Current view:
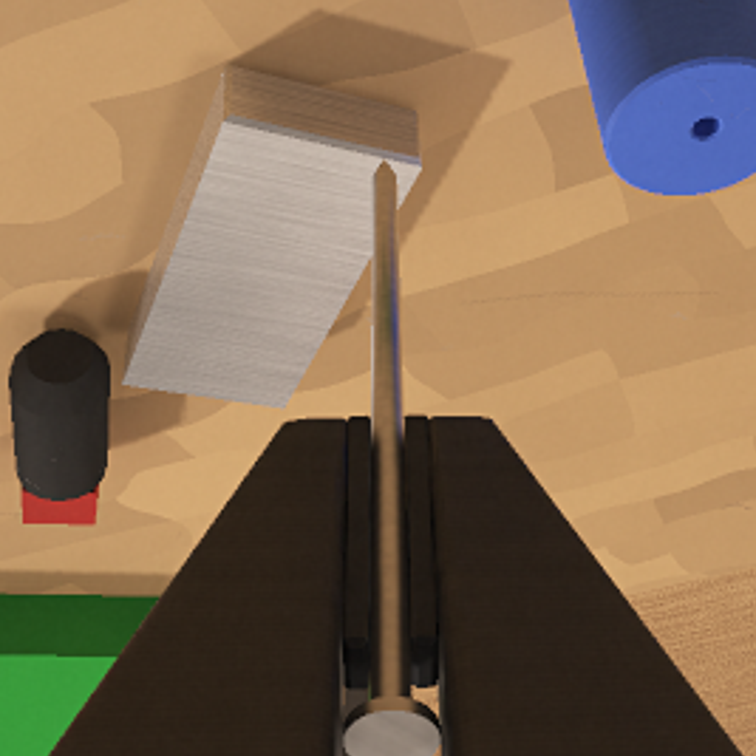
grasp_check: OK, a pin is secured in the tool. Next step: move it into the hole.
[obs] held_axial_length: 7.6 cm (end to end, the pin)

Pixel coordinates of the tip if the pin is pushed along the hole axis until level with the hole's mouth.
(383, 149)
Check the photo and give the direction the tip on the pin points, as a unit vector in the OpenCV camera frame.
[-0.03, -0.54, 0.84]
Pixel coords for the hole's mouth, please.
(706, 129)
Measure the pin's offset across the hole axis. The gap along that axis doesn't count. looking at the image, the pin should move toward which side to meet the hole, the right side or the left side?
the right side
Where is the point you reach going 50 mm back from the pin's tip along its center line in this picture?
(388, 459)
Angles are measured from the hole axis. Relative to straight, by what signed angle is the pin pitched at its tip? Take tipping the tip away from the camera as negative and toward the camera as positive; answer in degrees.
-17°
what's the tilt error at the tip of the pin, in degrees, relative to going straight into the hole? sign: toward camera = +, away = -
-17°
